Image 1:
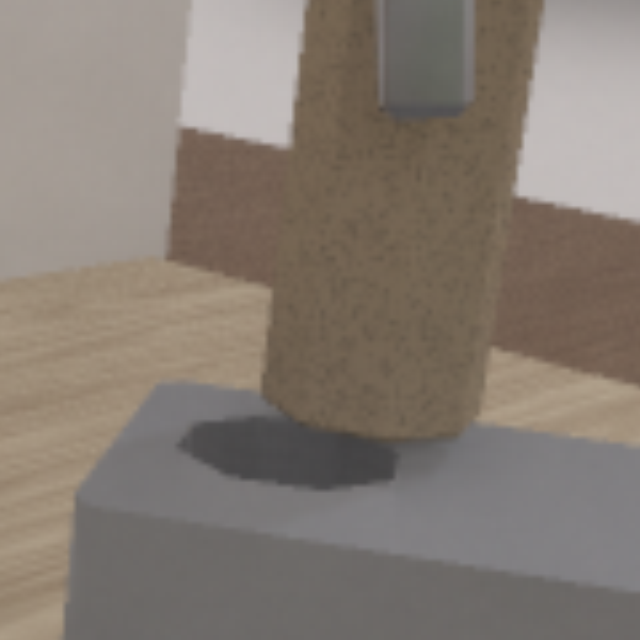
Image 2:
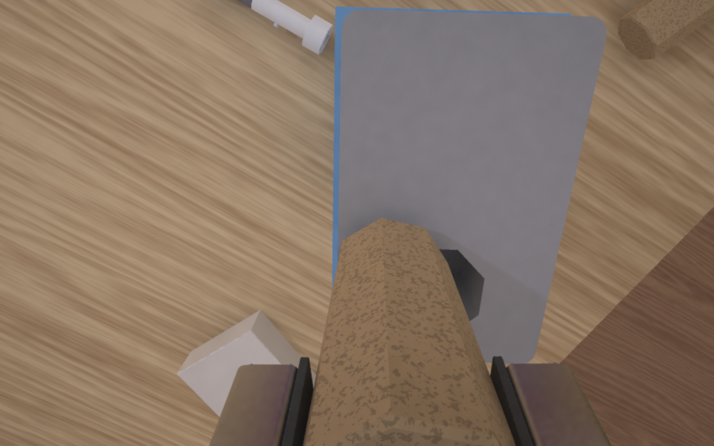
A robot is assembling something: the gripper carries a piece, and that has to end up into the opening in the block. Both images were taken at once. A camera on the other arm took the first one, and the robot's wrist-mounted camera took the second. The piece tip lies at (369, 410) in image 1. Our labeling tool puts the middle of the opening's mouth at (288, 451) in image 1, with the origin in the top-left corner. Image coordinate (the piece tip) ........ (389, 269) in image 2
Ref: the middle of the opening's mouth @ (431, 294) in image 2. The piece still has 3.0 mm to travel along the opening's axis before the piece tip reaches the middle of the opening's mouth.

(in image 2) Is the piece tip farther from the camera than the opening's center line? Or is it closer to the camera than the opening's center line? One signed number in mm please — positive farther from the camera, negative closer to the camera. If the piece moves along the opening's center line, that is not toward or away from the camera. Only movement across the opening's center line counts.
-10
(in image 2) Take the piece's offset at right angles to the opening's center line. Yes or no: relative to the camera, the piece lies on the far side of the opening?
No
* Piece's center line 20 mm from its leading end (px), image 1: (392, 240)
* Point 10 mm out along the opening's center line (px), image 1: (299, 365)
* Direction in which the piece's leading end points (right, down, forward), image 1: [-0.09, 0.95, 0.31]
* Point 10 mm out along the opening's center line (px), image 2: (437, 318)
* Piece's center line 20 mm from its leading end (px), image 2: (394, 320)
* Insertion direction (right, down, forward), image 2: [0.04, -0.35, 0.94]
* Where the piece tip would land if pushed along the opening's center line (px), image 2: (389, 263)
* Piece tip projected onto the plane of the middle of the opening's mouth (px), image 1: (366, 435)
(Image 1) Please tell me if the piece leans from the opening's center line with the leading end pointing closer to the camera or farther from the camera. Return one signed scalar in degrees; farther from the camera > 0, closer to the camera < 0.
0
